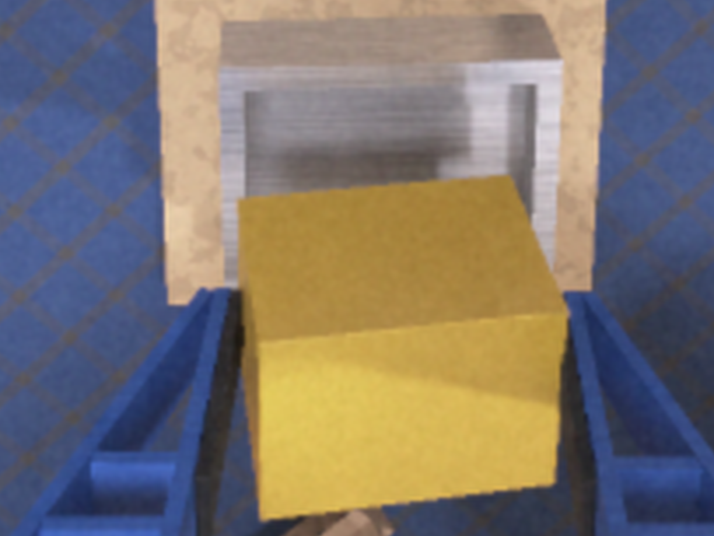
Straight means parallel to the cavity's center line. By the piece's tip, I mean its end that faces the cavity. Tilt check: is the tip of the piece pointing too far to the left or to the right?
left
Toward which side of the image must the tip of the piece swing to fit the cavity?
Right
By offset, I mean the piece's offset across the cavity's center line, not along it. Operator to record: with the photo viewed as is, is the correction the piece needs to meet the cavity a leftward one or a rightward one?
Rightward
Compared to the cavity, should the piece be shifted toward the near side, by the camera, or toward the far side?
Toward the near side, 2 mm.
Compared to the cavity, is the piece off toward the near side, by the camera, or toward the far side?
Toward the far side, 2 mm.
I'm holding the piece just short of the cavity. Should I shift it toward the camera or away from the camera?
I should shift it toward the camera.
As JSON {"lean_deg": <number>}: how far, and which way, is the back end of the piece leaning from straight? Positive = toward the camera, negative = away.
{"lean_deg": -7}
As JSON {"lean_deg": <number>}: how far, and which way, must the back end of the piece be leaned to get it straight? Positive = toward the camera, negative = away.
{"lean_deg": 7}
